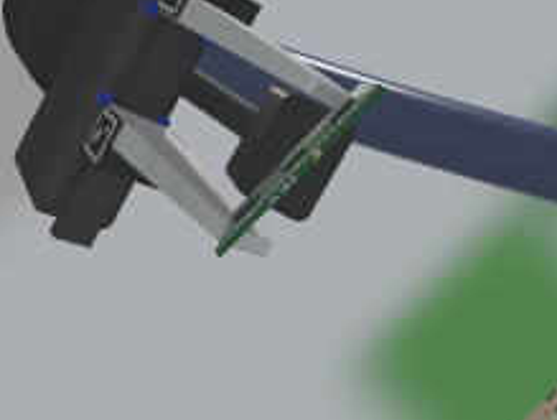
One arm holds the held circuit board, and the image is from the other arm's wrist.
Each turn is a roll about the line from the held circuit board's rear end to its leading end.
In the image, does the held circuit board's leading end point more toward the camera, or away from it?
toward

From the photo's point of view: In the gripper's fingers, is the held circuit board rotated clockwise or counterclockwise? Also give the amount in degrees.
clockwise, 16°

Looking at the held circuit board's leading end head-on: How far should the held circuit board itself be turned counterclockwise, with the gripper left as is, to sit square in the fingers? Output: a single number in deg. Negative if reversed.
16
